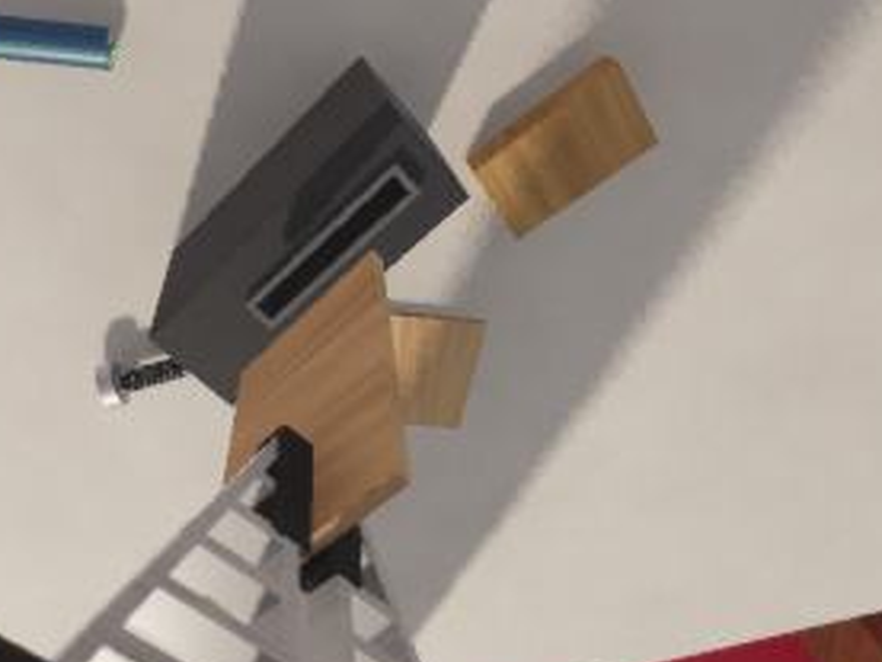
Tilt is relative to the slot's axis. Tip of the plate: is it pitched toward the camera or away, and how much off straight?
Toward, 2°

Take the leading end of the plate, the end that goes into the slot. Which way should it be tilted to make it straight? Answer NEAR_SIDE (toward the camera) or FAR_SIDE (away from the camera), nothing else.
FAR_SIDE

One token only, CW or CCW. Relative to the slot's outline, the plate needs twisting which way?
CW

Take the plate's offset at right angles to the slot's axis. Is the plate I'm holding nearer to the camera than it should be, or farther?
It's farther than it should be.

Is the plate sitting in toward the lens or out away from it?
out

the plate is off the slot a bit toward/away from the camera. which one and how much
away, 8 mm

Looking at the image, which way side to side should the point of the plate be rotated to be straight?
Left

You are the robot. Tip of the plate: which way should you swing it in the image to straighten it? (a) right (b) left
b

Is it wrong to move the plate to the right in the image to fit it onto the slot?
No

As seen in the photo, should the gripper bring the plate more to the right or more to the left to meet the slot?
It should bring it more to the right.

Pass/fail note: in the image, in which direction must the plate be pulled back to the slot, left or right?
Right
